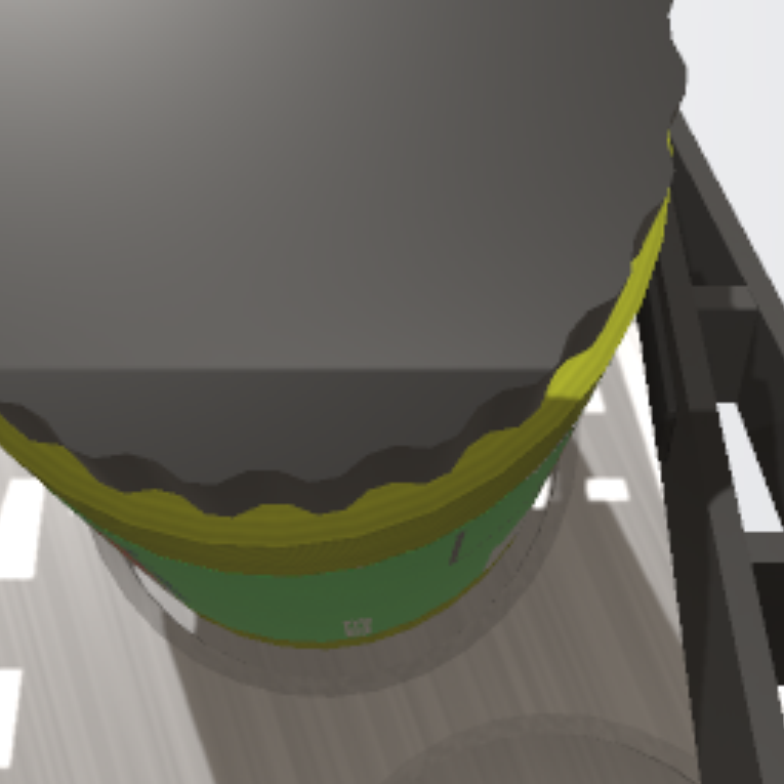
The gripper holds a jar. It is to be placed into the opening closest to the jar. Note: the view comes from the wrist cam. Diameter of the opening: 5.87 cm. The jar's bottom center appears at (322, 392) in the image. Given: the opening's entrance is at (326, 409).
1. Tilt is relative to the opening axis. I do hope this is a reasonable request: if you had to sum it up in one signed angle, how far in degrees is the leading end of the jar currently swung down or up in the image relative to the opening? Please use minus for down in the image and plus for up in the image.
-2°
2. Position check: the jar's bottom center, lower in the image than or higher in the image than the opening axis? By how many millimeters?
0.6 mm lower
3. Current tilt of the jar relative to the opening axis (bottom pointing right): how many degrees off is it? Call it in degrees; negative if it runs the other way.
0
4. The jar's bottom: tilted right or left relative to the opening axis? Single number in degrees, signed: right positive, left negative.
0
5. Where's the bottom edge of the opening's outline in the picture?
(322, 677)
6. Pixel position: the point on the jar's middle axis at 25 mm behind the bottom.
(314, 340)
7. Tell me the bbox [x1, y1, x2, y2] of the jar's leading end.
[109, 185, 535, 629]
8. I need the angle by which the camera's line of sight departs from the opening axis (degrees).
9
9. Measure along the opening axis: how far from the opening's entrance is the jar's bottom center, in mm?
Unclear from nearly end-on: roughly 5 to 27 mm. A side view would help.
